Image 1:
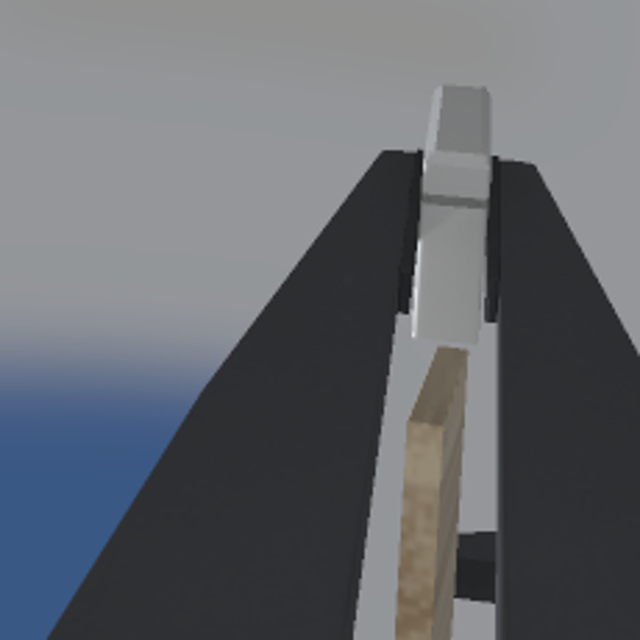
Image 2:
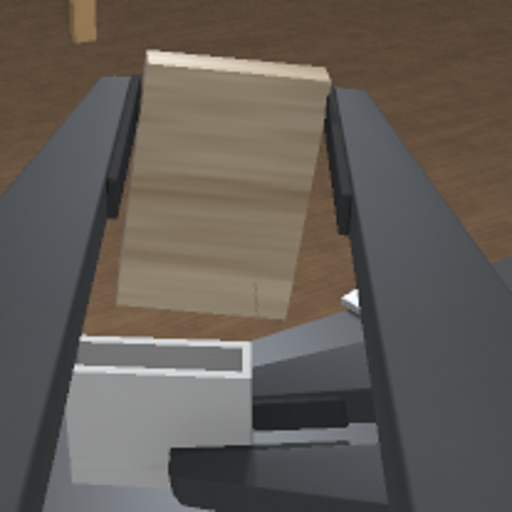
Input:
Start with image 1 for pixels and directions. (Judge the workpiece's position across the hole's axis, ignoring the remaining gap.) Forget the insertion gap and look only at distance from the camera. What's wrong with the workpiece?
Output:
Too close to the camera.
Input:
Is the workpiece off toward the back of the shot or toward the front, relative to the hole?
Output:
Toward the front
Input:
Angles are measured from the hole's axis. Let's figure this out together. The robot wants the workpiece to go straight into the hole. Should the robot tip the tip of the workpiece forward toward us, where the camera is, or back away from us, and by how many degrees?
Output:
Forward toward us, 9 degrees.
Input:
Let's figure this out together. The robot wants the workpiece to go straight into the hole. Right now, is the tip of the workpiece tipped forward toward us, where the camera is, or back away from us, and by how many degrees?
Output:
Back away from us, 9 degrees.
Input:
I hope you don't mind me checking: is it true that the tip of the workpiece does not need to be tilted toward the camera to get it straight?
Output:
No
